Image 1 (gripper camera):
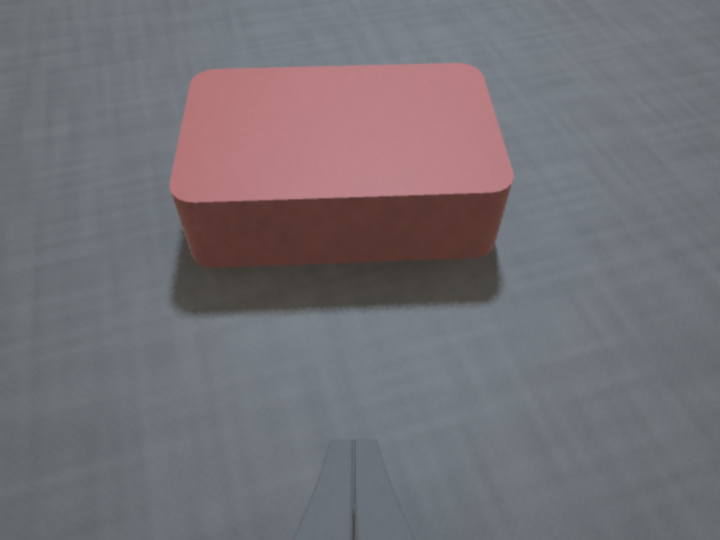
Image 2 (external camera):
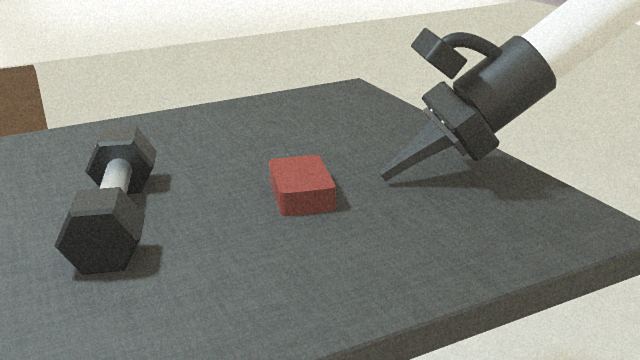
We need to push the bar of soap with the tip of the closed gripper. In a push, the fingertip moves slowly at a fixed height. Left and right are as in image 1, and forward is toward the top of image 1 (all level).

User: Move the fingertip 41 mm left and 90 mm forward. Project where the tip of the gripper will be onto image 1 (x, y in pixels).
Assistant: (212, 147)

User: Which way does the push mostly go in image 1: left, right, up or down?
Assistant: up

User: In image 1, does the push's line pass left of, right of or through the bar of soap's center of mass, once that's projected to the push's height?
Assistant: Left of it

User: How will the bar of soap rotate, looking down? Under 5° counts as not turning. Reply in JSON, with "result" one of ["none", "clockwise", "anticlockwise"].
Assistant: {"result": "clockwise"}
